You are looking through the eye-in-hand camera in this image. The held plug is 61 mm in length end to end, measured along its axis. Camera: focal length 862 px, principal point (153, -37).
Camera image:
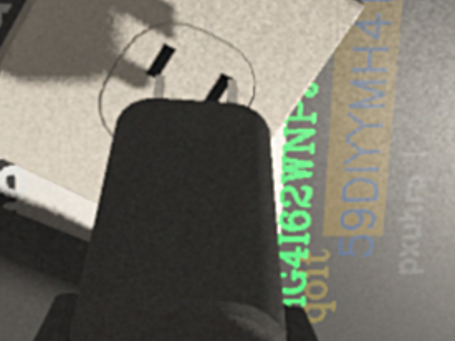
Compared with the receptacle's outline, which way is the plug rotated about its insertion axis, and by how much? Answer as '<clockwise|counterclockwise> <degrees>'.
counterclockwise 28
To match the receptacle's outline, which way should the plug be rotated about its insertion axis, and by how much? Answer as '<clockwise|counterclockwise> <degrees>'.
clockwise 28
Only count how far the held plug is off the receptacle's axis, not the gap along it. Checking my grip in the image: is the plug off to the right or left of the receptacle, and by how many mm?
Right, 3 mm
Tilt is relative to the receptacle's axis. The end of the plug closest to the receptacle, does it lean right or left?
It leans right.
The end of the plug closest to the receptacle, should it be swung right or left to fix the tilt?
It should be swung left.
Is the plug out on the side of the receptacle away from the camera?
No
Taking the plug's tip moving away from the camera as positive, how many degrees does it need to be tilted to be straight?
3°
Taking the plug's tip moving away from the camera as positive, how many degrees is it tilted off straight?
-3°
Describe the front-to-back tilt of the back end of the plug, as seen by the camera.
Leaning away from the camera
